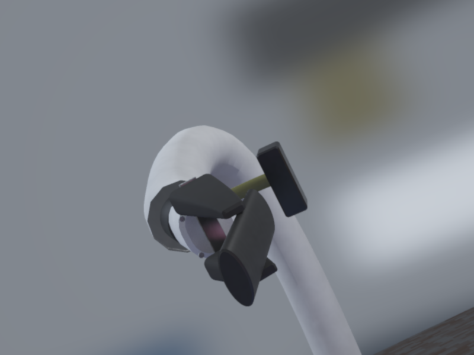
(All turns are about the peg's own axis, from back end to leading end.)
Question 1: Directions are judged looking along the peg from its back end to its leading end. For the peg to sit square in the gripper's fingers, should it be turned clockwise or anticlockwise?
clockwise
